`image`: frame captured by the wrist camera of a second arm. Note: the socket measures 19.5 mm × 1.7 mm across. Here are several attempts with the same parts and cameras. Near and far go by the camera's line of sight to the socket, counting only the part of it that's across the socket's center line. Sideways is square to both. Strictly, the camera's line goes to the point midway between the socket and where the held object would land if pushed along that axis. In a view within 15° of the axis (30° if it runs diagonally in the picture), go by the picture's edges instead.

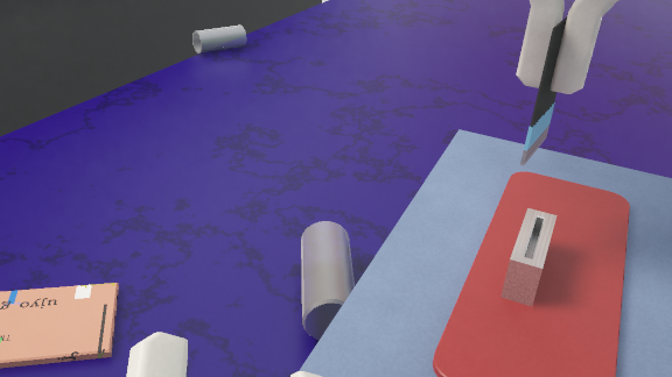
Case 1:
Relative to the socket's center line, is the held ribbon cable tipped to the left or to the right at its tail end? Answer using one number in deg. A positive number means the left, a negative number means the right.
0.0
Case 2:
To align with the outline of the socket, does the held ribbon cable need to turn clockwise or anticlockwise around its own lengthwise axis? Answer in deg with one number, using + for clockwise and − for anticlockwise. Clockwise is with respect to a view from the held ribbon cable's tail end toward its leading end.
-8.1
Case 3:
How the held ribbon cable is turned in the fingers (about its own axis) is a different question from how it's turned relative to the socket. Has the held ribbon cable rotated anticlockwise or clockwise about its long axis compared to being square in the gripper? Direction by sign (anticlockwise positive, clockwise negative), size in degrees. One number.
-8.1
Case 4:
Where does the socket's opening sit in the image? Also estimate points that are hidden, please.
[534, 236]
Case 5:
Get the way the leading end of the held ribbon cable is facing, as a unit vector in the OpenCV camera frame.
[-0.06, 0.86, 0.50]

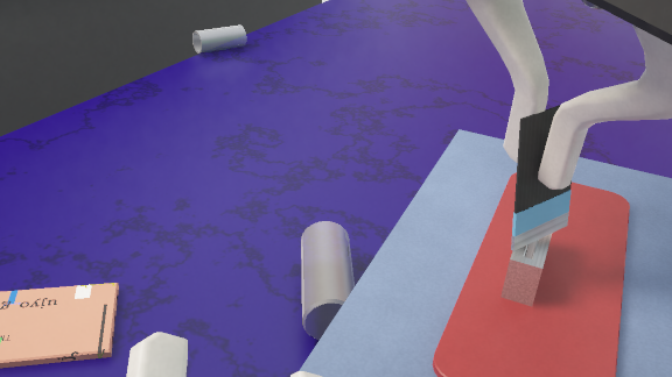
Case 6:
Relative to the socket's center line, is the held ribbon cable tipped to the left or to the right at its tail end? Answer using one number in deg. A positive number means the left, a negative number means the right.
8.1
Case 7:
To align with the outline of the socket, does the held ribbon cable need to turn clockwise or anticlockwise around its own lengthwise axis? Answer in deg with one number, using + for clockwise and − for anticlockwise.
-33.3
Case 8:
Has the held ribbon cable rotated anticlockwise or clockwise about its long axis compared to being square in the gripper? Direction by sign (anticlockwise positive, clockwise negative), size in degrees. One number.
0.0
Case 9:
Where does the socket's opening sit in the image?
[534, 236]
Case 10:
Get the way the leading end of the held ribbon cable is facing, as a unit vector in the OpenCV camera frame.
[0.06, 0.89, 0.45]

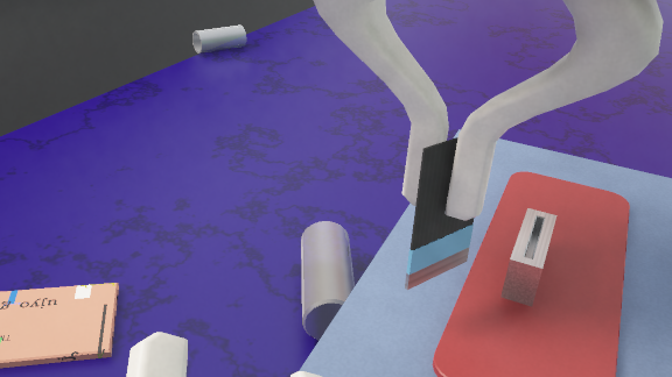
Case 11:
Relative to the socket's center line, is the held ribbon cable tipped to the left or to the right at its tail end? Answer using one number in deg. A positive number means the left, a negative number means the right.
1.1
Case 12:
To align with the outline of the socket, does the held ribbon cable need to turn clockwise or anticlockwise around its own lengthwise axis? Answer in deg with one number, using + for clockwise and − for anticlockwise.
-28.5
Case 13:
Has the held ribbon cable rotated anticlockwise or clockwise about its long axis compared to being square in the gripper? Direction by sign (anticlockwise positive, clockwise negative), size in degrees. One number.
-26.7
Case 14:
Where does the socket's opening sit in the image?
[534, 236]
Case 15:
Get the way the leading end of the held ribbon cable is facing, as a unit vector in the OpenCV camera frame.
[-0.05, 0.88, 0.48]

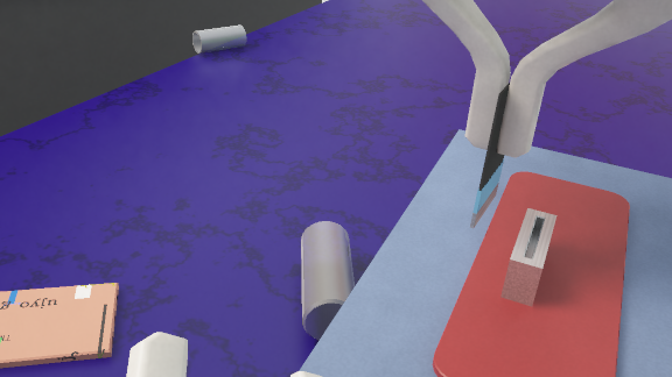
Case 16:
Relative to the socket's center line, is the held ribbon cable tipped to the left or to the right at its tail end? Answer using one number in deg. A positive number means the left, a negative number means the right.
-0.4
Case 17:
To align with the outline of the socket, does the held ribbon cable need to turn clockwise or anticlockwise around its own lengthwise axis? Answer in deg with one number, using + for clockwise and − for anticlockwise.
-4.6
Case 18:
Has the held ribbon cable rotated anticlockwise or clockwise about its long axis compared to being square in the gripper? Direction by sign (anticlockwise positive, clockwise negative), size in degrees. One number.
0.0
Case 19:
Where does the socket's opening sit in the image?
[534, 236]
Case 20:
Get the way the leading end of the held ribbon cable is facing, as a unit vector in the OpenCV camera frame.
[-0.08, 0.87, 0.48]

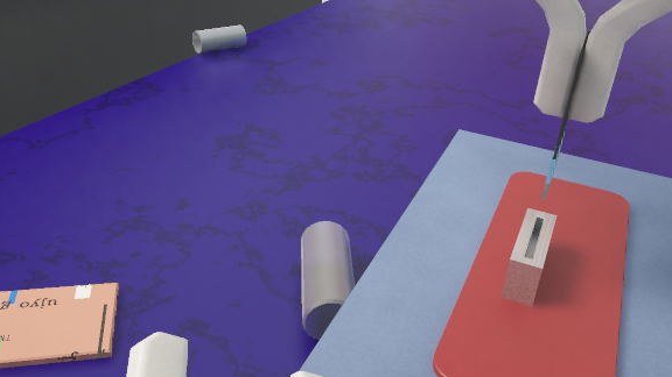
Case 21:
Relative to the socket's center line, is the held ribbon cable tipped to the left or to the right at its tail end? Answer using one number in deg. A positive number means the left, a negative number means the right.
0.0
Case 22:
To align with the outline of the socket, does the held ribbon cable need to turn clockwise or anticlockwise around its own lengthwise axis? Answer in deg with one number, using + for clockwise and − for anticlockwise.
0.0
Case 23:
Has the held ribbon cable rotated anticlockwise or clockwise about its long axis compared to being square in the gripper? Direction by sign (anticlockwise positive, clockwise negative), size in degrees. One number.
0.0
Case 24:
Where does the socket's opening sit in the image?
[534, 236]
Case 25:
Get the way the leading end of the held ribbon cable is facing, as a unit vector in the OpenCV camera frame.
[-0.06, 0.86, 0.50]

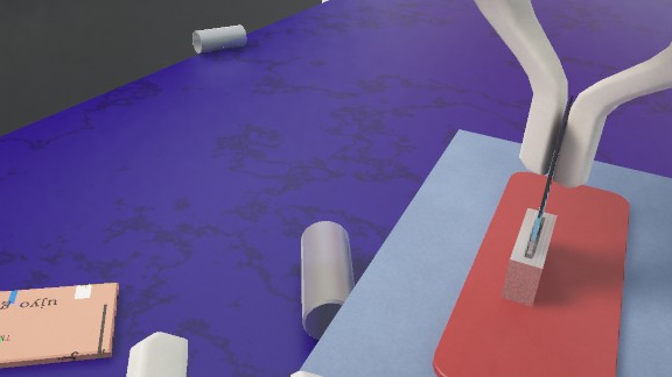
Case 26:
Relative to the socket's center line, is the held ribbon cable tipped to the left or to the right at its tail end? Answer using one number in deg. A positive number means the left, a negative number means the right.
0.0
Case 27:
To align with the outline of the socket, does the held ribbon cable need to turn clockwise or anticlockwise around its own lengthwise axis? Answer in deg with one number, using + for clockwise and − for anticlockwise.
0.0
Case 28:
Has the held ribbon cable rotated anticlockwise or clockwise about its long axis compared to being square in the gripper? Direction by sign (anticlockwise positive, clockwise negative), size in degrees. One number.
23.9
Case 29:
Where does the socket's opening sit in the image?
[534, 236]
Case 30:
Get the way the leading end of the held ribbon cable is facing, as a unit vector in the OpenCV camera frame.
[-0.06, 0.86, 0.50]

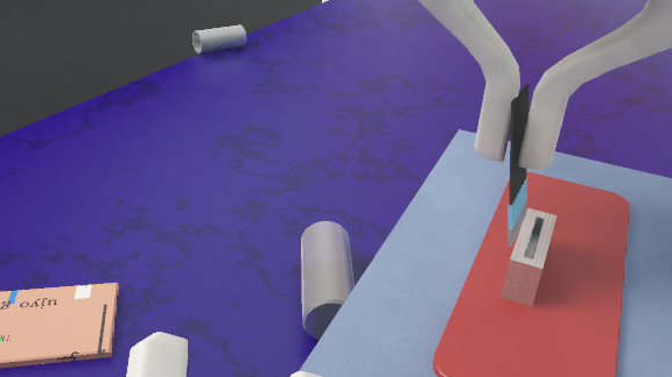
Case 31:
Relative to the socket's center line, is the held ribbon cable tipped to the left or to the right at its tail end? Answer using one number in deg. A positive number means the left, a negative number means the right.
10.9
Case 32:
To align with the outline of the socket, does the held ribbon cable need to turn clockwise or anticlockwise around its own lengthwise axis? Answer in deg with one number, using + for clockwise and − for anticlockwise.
-1.3
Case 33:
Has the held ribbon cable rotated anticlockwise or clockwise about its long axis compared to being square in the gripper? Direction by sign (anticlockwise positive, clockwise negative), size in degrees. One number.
-1.9
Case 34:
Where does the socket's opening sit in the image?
[534, 236]
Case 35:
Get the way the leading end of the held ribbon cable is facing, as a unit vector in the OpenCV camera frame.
[0.07, 0.94, 0.34]

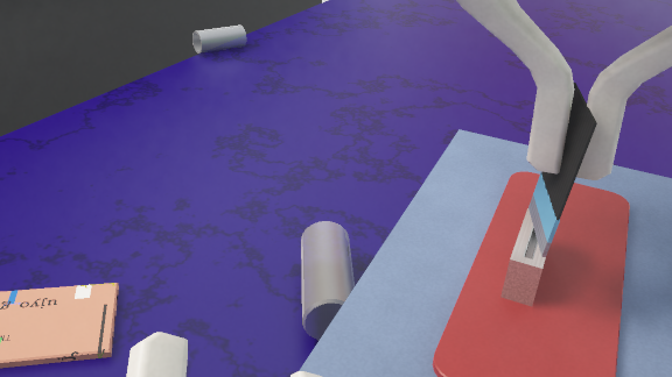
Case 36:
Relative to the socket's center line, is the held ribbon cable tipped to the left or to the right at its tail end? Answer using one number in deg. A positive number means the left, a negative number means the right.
-4.5
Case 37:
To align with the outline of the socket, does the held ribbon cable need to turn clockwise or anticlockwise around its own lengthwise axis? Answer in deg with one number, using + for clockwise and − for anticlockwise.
18.5
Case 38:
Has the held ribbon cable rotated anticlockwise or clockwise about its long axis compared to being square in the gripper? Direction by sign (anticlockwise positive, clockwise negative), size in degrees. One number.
18.3
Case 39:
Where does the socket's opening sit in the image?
[534, 236]
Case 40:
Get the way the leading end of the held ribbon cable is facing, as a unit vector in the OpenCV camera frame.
[-0.12, 0.83, 0.55]
